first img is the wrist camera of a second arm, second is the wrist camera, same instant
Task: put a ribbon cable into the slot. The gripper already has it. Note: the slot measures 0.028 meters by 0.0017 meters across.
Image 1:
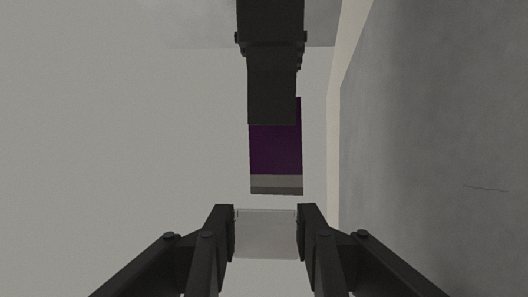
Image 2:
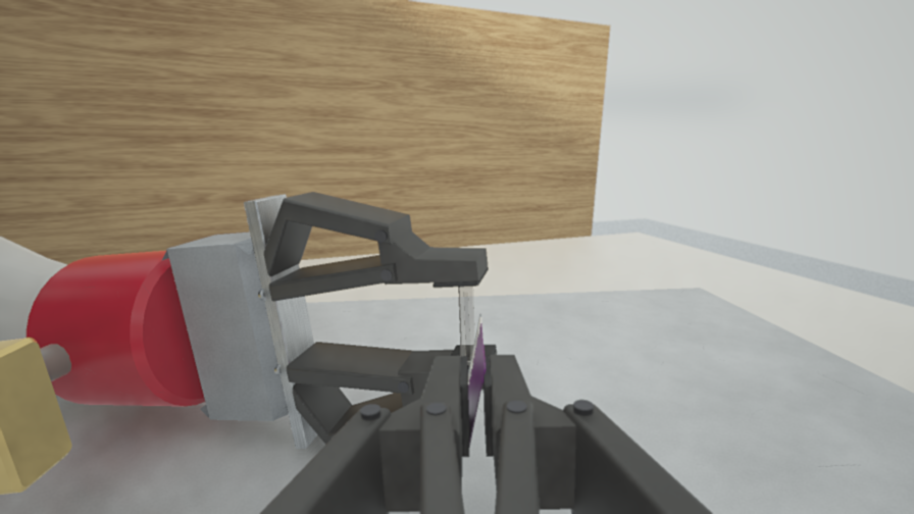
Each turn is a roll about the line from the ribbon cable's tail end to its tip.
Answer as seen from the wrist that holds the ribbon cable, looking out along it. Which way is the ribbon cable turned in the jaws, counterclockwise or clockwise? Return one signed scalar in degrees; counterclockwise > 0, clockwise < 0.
-12
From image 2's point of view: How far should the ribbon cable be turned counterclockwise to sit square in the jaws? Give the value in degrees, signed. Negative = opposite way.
12
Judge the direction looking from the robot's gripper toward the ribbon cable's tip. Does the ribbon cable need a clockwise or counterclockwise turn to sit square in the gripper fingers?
counterclockwise
